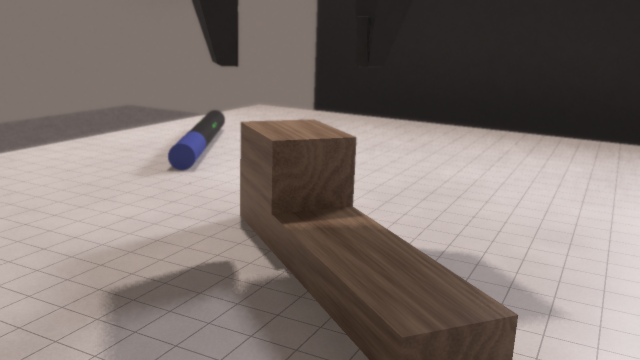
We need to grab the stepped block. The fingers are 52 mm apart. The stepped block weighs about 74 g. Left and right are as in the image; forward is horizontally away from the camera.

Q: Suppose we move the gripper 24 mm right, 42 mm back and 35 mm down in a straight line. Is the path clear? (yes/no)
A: yes
